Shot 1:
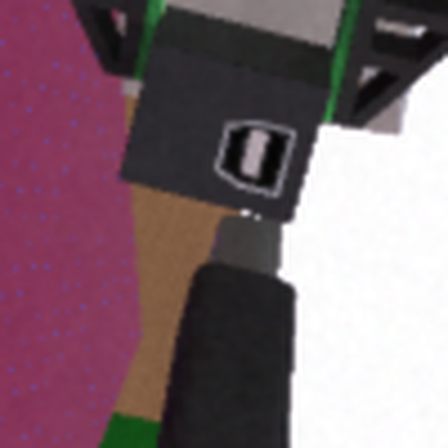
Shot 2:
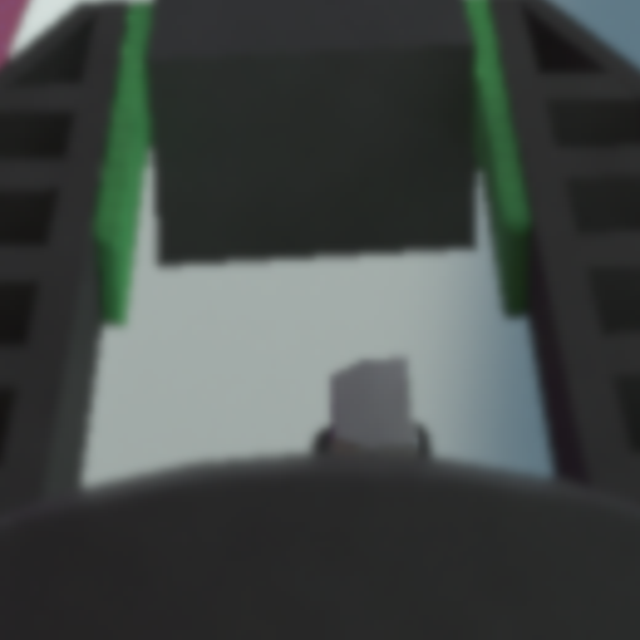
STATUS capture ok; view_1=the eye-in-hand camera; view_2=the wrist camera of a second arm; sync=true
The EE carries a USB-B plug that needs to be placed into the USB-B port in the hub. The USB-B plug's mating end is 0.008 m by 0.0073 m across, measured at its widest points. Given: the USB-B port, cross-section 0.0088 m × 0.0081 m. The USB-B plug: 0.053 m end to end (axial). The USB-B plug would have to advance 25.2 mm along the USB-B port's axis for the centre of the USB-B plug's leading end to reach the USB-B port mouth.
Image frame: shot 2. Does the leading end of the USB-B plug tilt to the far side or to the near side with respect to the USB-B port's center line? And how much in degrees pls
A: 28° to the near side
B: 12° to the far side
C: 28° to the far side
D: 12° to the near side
D
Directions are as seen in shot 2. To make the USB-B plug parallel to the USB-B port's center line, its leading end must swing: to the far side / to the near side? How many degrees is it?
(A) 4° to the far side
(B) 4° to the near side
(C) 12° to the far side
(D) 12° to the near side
C
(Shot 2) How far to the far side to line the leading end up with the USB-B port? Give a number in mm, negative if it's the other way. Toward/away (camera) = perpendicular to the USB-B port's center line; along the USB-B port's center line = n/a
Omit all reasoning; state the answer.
0
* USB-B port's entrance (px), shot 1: x=254, y=155
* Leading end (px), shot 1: x=245, y=241
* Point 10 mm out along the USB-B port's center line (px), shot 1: x=250, y=186
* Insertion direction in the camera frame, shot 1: [0.07, -0.25, 0.97]
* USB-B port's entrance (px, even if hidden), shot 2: x=364, y=151
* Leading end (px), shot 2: x=371, y=402
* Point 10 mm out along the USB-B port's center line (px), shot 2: x=365, y=253
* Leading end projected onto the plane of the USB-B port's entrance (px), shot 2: x=367, y=152
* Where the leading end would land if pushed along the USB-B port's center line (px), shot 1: x=256, y=155
